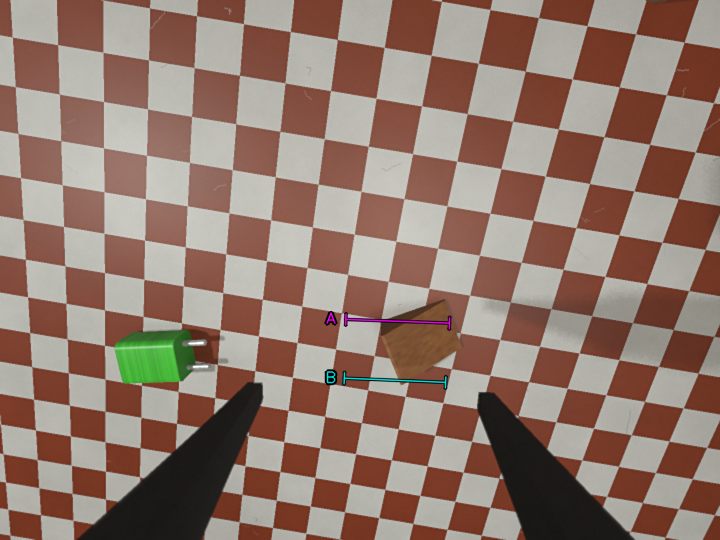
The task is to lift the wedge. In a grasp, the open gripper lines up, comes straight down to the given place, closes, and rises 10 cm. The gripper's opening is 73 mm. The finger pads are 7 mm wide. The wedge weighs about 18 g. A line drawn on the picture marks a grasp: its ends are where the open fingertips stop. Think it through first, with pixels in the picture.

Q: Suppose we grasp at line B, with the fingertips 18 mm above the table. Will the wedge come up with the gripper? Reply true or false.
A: Open fingertips: (344, 378) and (445, 382)
Way in: clear.
The fingers overlap it by 10 mm from their tips.
They meet a corner or a slope.
That's too steep for friction to hold.
Answer: false
